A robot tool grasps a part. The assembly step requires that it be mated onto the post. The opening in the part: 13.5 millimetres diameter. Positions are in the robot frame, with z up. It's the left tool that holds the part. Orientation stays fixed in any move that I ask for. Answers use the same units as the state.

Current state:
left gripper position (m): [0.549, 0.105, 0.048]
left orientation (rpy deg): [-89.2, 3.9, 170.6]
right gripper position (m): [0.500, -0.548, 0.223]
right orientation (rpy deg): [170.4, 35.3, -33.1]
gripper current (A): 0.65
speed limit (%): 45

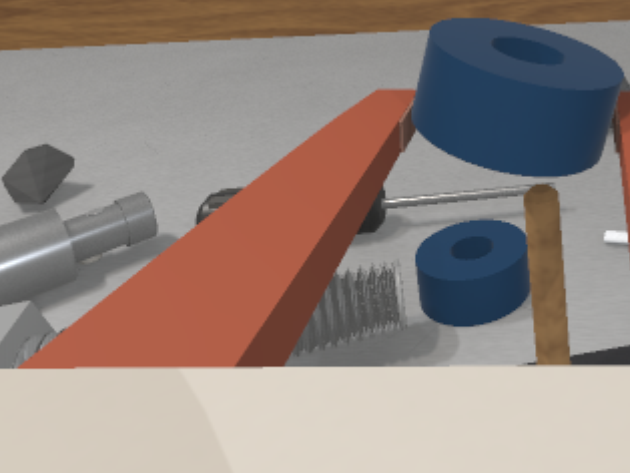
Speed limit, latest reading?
45%

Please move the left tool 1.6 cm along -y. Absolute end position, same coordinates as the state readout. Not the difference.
[0.549, 0.089, 0.048]
